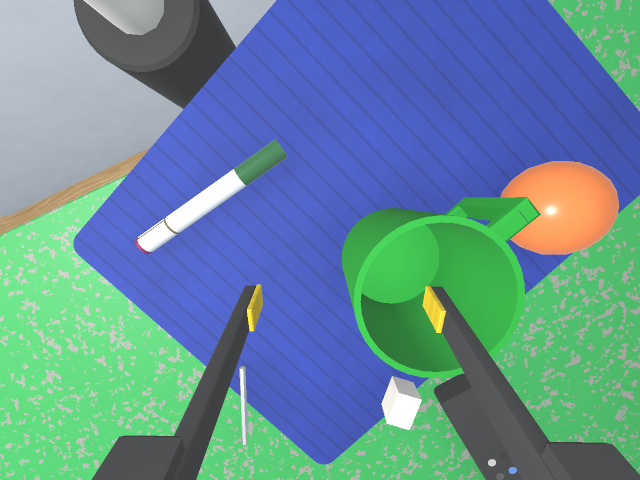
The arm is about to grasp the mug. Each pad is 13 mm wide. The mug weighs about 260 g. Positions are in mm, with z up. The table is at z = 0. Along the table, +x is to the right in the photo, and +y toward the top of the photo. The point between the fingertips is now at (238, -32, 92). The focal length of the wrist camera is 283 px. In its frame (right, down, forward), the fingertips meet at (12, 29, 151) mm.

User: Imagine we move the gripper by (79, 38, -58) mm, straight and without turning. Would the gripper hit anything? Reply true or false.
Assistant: true

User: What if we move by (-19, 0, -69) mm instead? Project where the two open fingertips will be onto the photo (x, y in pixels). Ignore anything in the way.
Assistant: (257, 264) and (368, 264)

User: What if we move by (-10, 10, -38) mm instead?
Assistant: (259, 261) and (389, 261)

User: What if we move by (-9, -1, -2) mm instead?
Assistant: (246, 295) and (405, 296)

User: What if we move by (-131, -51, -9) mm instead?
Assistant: (49, 369) and (192, 371)
